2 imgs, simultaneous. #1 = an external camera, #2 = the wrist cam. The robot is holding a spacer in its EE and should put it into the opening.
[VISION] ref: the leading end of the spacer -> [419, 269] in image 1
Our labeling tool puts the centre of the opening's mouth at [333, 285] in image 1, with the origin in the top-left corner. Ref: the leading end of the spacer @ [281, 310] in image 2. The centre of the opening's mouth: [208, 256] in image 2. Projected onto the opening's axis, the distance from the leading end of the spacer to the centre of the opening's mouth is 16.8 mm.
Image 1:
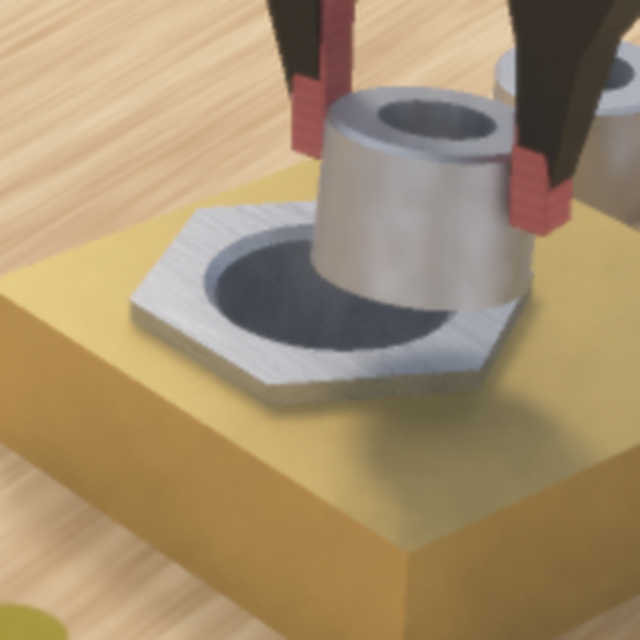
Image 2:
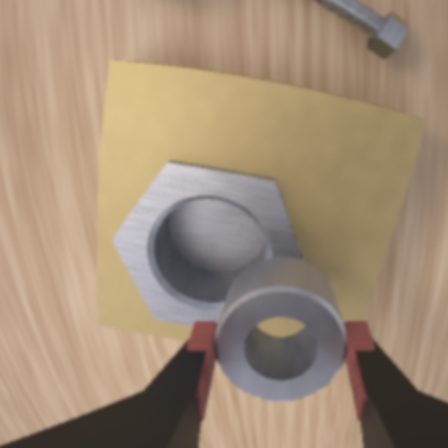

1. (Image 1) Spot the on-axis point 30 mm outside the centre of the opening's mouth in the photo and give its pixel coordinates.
[339, 127]

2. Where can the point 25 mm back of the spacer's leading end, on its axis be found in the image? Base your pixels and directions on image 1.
[436, 123]

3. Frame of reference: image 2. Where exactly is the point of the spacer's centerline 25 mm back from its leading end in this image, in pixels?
[280, 349]

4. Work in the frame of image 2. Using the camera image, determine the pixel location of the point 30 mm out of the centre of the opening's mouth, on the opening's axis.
[194, 303]

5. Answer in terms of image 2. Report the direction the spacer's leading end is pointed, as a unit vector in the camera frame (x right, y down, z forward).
[0.00, -0.29, 0.96]

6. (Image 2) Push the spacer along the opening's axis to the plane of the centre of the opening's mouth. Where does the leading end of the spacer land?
[279, 284]

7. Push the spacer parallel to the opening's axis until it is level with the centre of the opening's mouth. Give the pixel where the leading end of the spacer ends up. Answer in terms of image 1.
[415, 359]

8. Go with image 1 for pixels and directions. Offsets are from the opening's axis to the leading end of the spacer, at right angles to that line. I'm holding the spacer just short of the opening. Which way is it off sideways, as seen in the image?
Right.

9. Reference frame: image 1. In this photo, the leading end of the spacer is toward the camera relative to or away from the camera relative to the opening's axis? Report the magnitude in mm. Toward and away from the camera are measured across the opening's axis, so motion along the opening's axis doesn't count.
Toward, 23.1 mm

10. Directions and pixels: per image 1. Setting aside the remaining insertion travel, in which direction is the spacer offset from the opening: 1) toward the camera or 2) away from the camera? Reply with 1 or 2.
1

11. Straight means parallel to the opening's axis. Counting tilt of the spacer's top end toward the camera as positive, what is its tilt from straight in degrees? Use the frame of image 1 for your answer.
-8°

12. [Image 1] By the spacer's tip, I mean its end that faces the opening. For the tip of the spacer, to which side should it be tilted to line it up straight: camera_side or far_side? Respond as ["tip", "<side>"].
["tip", "far_side"]

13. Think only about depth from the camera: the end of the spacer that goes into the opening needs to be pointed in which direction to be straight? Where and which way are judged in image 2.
Toward the camera

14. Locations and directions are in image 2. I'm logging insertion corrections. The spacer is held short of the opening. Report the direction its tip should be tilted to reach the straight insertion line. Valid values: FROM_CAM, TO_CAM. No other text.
TO_CAM
